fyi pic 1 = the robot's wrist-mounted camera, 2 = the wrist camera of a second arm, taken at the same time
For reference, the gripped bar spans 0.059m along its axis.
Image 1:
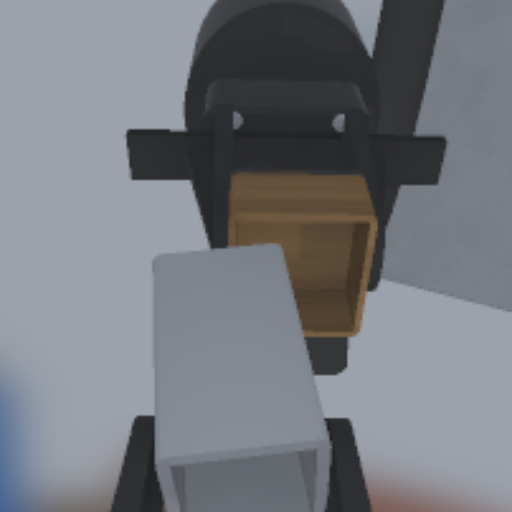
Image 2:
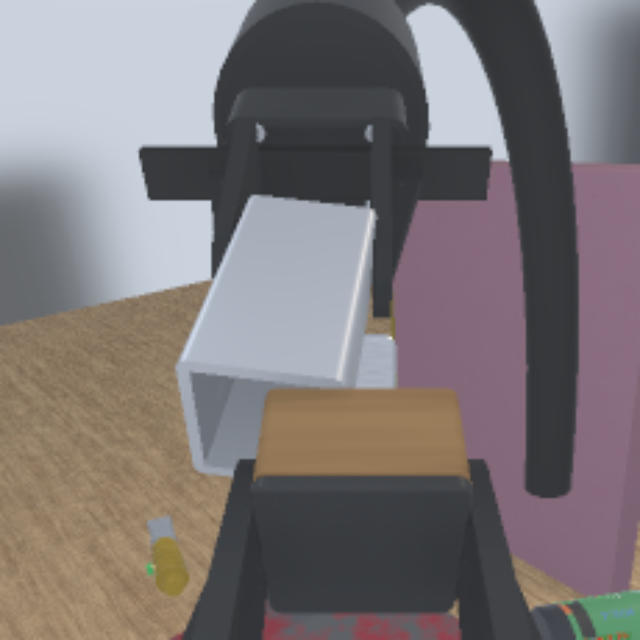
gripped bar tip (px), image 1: [222, 301]
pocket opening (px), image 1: [298, 280]
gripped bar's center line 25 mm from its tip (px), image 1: [231, 372]
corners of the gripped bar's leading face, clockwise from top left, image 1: [150, 255], [282, 242], [283, 341], [170, 353]
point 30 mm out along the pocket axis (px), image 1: [306, 357]
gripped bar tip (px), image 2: [263, 430]
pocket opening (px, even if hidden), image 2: [361, 458]
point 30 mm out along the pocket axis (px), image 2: [361, 364]
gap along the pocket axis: 2.6 mm
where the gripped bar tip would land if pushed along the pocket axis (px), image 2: [261, 439]
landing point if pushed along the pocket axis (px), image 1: [222, 295]
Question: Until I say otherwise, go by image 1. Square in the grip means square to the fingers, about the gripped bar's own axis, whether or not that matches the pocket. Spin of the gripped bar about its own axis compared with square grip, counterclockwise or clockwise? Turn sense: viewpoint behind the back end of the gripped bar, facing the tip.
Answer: counterclockwise
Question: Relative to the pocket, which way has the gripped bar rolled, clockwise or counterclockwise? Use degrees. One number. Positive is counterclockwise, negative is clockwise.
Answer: 4
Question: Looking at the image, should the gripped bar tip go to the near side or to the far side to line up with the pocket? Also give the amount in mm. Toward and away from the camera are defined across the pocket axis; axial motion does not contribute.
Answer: near side, 4.0 mm
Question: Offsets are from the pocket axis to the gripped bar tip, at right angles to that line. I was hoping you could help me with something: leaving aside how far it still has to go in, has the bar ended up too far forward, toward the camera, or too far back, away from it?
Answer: back
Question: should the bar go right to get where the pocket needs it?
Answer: yes
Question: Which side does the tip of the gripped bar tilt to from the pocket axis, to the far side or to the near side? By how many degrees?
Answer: near side, 4°
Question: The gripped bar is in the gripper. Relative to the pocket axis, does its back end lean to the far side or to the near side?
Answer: far side
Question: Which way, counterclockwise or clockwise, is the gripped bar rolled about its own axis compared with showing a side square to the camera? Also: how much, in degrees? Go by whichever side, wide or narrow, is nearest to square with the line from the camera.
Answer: clockwise, 1°
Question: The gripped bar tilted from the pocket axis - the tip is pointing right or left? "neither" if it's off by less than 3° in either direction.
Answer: left
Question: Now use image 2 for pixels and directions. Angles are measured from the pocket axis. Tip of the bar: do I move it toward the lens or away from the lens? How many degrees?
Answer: Toward the lens, 4°
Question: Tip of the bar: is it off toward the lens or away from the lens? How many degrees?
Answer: Away from the lens, 4°
